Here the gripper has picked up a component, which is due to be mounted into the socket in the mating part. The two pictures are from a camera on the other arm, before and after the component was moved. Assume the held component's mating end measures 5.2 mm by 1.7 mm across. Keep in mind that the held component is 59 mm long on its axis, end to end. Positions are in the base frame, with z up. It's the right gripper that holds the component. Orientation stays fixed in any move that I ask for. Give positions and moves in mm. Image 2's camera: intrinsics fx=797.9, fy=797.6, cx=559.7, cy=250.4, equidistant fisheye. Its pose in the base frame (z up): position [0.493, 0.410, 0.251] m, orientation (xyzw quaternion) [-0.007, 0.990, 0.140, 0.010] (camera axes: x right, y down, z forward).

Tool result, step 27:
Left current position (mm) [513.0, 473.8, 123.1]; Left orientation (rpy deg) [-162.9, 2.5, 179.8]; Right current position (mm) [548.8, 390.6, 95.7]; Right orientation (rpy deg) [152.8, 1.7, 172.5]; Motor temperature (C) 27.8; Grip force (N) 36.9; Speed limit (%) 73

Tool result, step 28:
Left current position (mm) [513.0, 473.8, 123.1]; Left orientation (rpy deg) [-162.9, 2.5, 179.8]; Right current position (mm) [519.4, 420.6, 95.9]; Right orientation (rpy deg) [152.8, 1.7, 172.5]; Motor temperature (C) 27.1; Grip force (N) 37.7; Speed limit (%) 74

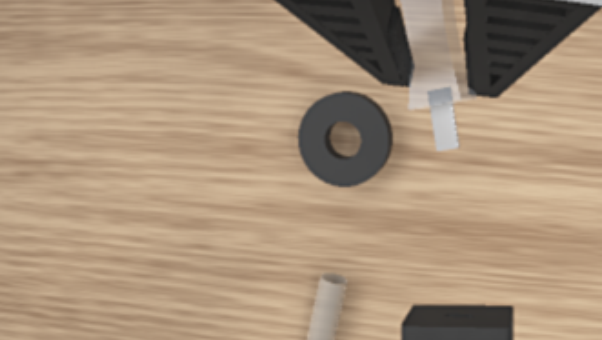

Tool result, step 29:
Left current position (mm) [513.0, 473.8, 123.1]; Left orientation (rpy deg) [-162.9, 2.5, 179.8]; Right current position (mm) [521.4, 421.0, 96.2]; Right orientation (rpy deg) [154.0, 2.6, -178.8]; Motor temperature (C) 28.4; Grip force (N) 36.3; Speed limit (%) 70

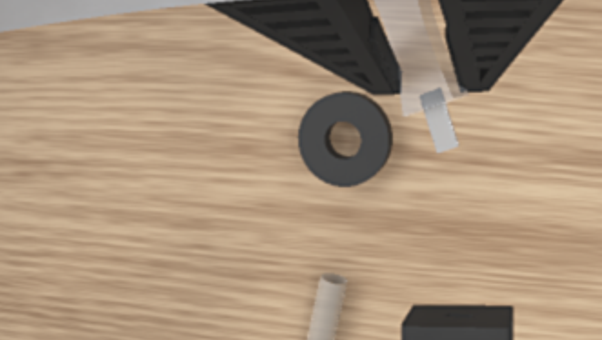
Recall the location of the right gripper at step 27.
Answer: [548.8, 390.6, 95.7]
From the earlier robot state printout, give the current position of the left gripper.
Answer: [513.0, 473.8, 123.1]
